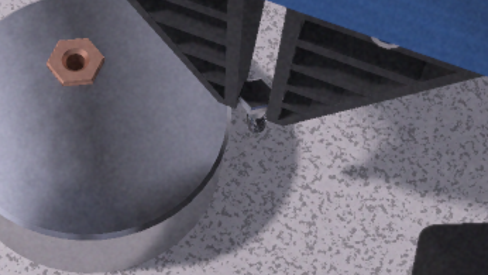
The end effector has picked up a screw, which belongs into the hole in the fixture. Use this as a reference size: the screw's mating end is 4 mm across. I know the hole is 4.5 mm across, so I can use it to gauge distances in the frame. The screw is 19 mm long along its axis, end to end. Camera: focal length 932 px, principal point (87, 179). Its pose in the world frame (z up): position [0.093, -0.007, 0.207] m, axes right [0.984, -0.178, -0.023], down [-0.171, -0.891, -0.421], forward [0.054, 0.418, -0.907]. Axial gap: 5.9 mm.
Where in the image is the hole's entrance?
(75, 59)

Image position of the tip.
(256, 125)

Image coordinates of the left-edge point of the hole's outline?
(65, 58)

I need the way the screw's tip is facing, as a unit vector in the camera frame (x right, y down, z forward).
[0.18, 0.27, 0.95]

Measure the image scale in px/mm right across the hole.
4.3

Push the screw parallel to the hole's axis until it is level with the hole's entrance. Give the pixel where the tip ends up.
(252, 137)

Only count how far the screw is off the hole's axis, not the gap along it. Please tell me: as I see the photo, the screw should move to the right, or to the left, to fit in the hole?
To the left

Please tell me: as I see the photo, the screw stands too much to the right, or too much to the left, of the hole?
Too much to the right

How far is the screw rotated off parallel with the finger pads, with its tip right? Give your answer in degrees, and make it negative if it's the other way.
4

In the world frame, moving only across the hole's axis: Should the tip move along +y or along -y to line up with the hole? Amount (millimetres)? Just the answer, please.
27 mm +y

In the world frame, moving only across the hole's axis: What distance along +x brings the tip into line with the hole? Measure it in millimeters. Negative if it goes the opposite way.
-35

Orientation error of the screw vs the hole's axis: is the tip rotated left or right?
right

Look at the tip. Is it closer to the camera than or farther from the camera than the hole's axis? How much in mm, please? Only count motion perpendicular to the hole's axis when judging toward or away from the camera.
16 mm closer

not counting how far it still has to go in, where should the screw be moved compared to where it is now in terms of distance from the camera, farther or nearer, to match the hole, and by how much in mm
farther, 16 mm

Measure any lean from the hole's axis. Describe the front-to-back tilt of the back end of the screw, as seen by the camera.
Leaning toward the camera

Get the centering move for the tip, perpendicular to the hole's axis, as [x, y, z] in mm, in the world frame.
[-34.9, 27.3, 0.0]

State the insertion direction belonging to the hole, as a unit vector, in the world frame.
[0.00, 0.00, -1.00]
